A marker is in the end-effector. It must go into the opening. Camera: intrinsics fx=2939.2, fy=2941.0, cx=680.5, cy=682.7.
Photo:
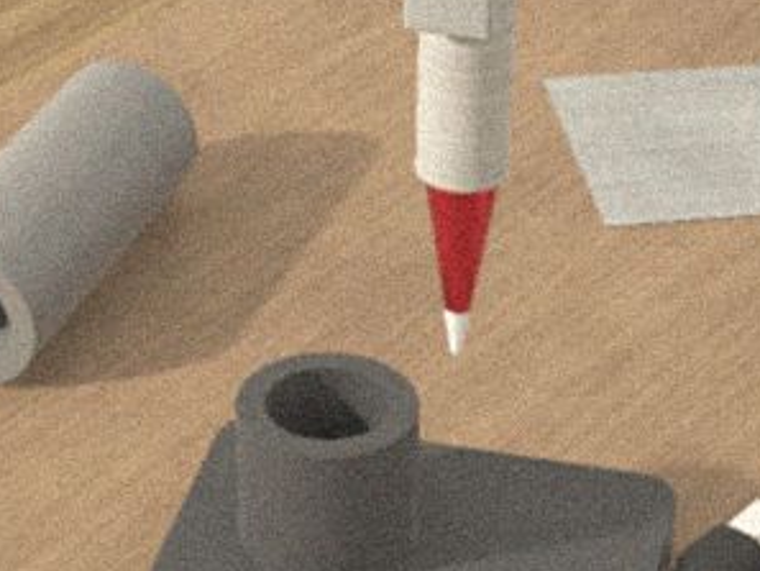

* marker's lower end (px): [456, 352]
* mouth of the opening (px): [327, 403]
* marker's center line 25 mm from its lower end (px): [460, 236]
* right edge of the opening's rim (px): [391, 404]
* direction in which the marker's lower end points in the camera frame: [-0.08, 0.80, 0.60]
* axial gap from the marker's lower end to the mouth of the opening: 16 mm
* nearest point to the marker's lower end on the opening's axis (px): [326, 334]
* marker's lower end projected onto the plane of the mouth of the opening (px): [454, 421]
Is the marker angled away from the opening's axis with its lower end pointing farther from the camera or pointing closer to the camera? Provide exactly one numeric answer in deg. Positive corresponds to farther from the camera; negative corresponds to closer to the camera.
-3
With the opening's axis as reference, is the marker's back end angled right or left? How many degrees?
1 deg right
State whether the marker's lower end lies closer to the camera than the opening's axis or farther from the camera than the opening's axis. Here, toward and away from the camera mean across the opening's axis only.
closer
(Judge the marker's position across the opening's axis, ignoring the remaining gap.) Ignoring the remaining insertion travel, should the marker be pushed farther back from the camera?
Yes.
